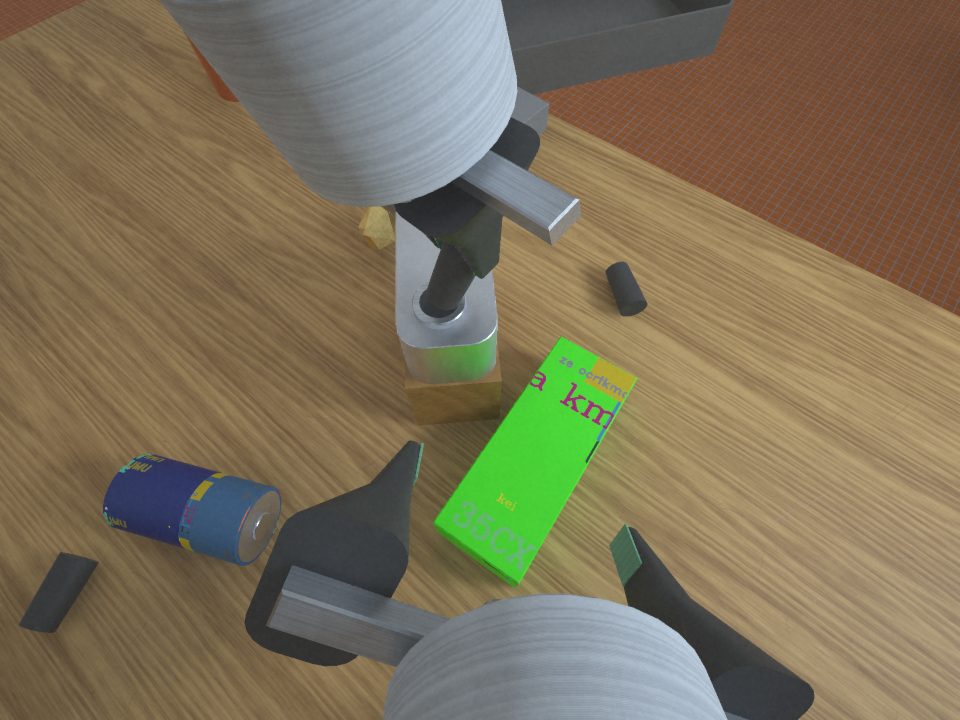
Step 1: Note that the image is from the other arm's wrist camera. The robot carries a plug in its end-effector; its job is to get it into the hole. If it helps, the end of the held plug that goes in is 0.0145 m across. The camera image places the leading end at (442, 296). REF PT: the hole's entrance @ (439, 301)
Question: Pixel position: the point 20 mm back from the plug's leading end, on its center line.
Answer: (459, 260)

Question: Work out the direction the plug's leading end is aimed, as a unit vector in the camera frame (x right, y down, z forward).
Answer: [-0.34, 0.53, 0.78]

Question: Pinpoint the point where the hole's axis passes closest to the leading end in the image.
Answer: (438, 296)

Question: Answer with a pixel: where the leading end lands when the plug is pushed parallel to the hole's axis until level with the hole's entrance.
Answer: (443, 300)

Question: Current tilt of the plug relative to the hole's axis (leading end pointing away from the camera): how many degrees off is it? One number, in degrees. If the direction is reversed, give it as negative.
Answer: -3

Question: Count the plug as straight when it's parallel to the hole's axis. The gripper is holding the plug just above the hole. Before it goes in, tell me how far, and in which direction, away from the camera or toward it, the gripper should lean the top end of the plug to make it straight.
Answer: 3 degrees, toward the camera

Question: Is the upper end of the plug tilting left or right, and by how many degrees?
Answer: Right, 21 degrees

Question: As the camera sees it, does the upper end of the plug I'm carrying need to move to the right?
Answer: No

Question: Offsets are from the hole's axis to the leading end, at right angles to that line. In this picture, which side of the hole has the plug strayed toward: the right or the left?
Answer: It has strayed toward the right.
